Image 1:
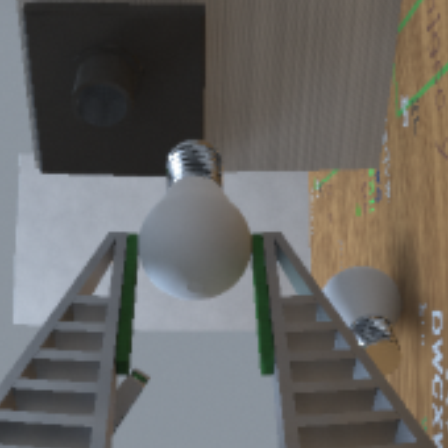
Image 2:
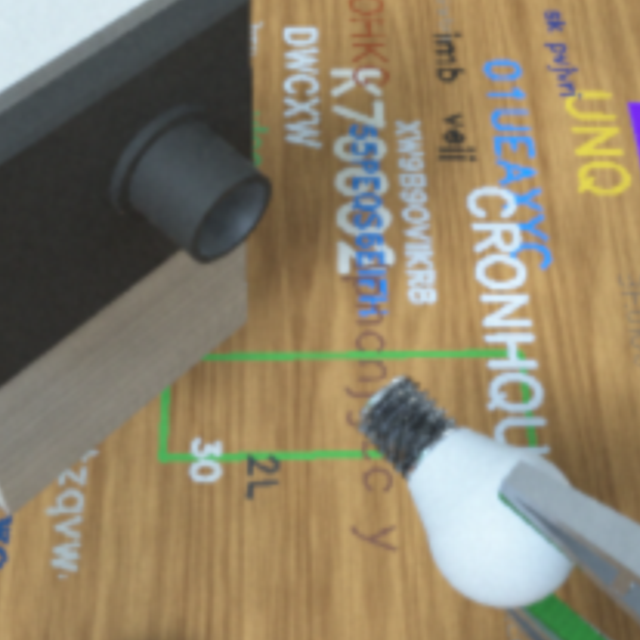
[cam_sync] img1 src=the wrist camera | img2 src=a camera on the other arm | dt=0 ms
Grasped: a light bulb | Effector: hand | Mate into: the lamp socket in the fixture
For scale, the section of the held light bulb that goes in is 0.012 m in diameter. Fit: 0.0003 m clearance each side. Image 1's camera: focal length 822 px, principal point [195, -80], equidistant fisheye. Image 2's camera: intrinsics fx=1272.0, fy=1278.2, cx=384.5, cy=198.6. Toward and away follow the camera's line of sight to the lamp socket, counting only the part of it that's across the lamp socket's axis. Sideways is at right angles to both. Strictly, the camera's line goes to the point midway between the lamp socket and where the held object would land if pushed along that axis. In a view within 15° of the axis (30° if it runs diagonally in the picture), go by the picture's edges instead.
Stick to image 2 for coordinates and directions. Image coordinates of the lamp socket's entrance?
[232, 219]
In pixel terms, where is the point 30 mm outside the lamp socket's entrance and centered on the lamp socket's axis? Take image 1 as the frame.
[87, 180]
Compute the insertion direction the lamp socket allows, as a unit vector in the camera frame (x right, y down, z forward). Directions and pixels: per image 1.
[0.01, -0.36, 0.93]
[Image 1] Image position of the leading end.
[194, 159]
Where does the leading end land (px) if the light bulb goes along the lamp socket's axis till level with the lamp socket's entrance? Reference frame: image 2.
[256, 290]
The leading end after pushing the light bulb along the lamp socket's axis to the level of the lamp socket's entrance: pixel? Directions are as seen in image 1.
[195, 92]
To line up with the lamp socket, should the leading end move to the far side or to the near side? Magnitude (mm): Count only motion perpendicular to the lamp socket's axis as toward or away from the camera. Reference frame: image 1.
Far side, 7.1 mm
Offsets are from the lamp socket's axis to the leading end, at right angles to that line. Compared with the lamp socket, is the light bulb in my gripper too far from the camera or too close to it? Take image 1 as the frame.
It's too close to the camera.
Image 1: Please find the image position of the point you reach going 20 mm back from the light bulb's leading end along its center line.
[194, 224]
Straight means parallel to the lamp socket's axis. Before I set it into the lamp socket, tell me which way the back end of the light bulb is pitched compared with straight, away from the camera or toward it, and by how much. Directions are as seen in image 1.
Away from the camera by 3.9°
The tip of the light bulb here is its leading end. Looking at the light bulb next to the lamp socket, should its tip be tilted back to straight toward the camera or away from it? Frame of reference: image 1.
Its tip should be tilted back away from the camera.
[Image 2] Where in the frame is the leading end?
[382, 401]
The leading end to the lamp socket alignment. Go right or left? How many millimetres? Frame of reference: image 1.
Left, 22.9 mm
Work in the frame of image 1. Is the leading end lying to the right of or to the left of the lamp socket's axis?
Right
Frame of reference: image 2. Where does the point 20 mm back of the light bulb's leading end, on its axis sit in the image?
[476, 497]
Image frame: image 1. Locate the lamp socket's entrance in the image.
[101, 105]
